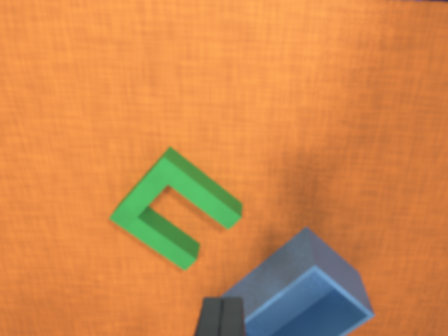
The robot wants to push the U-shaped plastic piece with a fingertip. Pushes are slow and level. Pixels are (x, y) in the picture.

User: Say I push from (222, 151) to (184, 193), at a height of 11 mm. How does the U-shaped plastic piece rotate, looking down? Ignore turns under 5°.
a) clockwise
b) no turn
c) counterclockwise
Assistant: b
